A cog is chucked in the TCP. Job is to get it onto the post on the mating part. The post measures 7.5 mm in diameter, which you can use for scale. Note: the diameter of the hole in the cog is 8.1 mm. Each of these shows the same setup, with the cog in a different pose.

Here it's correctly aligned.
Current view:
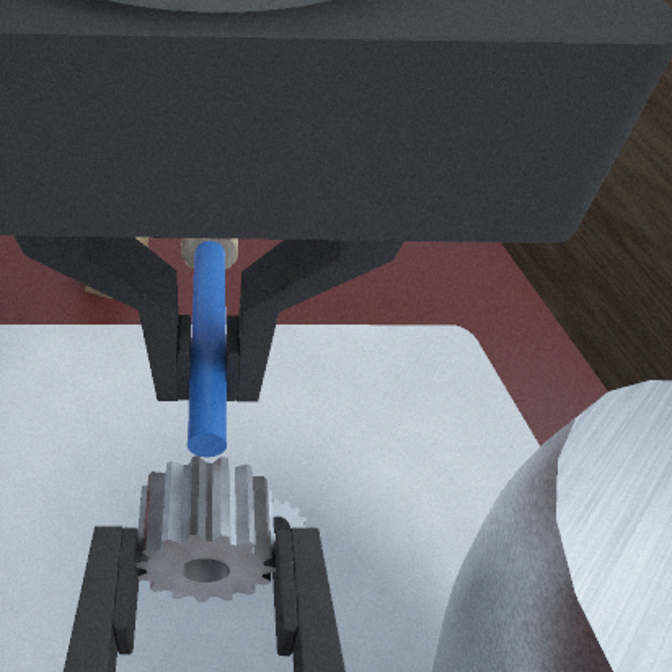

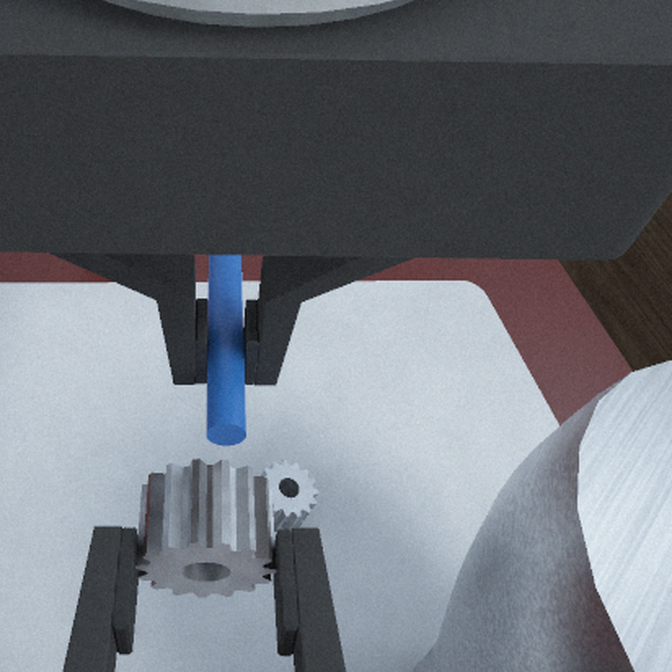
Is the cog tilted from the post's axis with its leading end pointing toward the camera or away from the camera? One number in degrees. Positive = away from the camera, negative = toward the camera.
0
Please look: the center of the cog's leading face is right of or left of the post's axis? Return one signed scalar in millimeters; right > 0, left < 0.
-3
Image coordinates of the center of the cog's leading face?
(206, 491)
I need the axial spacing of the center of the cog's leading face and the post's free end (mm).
11 mm

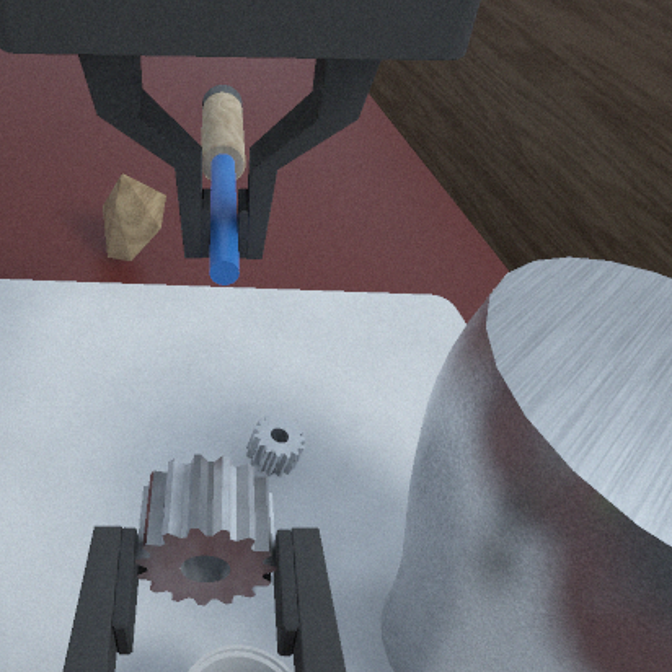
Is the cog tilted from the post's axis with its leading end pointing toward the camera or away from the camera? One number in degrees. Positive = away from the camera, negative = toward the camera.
0
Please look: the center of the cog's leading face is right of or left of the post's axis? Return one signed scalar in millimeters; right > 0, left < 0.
-3
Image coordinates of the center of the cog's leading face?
(207, 495)
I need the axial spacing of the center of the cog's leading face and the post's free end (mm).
67 mm

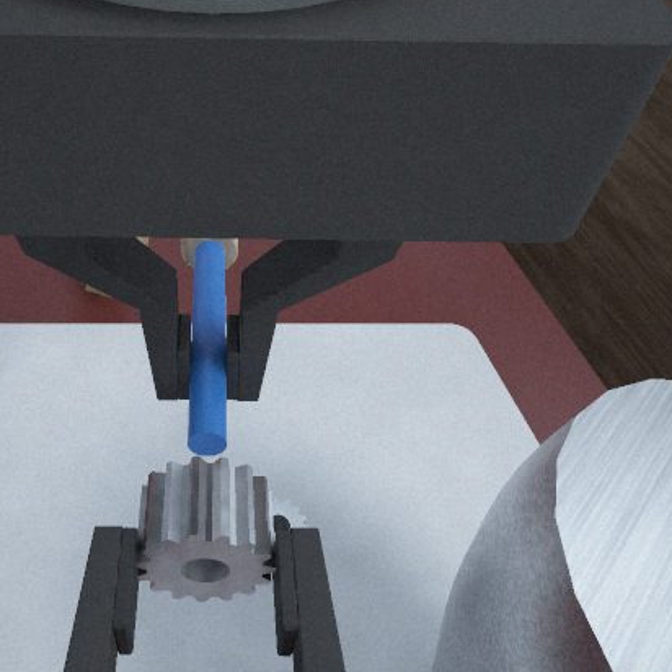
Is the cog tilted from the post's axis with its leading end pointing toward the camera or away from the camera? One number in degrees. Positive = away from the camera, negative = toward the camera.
0
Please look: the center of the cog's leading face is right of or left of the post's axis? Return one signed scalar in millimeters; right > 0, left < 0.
0
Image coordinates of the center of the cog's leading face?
(206, 493)
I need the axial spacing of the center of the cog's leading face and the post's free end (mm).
11 mm
